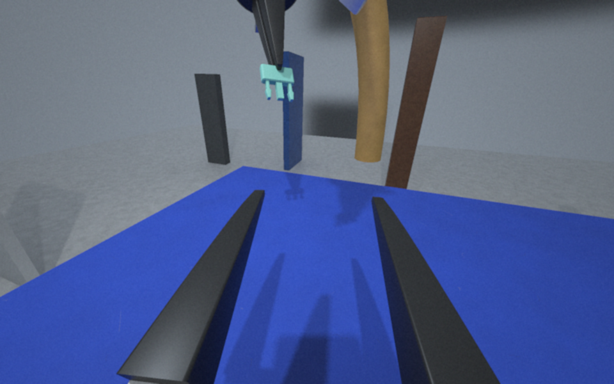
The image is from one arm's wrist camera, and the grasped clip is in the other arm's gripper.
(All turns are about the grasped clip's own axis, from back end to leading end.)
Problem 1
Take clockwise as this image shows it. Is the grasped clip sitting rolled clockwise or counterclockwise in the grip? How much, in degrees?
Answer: 7 degrees clockwise
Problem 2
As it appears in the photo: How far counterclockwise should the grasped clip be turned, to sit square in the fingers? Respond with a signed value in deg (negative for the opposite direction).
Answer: 7
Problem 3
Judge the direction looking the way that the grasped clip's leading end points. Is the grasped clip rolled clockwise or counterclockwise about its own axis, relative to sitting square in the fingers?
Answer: counterclockwise
